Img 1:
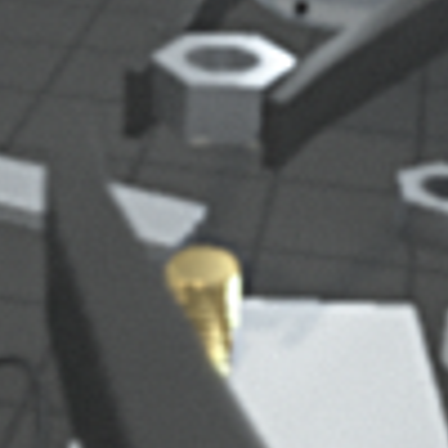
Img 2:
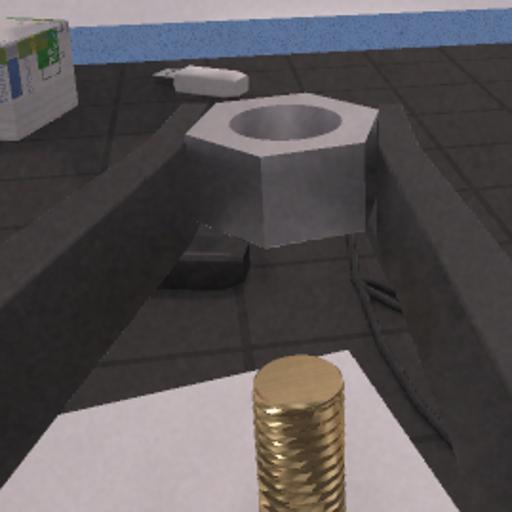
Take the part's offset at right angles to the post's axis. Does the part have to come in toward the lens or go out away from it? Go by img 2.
out

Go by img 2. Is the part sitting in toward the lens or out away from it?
in
